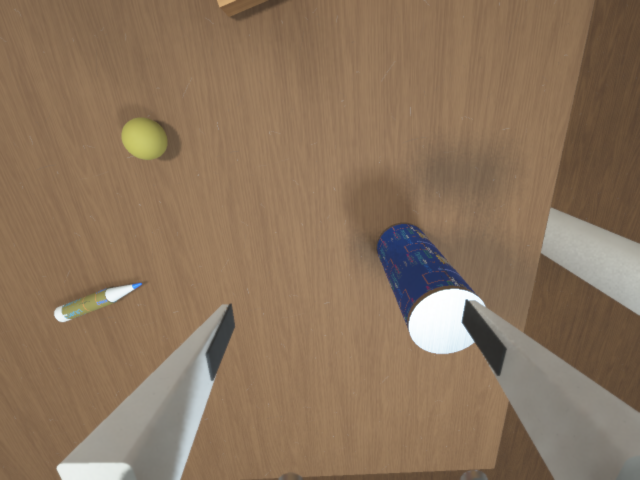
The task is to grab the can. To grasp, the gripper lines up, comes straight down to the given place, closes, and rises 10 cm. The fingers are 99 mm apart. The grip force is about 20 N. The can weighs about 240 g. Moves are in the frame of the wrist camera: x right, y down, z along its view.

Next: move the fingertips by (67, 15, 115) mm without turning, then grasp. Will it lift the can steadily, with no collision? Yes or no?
Yes
